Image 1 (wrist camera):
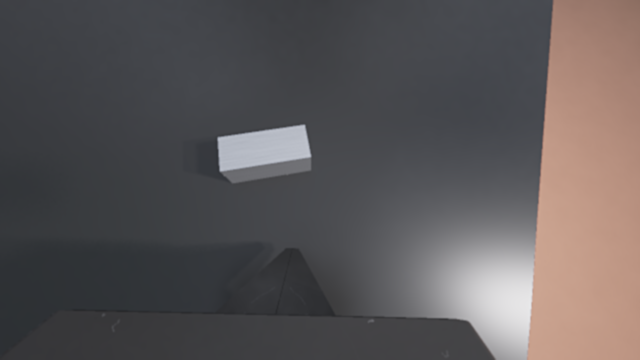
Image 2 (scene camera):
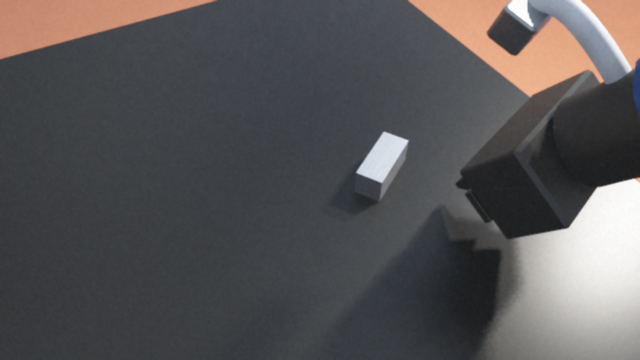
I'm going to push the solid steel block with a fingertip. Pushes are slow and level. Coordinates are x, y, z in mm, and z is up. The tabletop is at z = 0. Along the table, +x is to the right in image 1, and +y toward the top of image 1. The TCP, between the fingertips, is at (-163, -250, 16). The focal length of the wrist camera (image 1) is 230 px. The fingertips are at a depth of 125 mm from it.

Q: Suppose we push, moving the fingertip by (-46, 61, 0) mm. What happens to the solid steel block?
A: It slides, and turns clockwise by about 30° (seen from above).

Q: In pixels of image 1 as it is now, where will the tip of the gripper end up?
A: (222, 147)

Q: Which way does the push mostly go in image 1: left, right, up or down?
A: up

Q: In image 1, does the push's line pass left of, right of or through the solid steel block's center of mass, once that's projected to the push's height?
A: Left of it
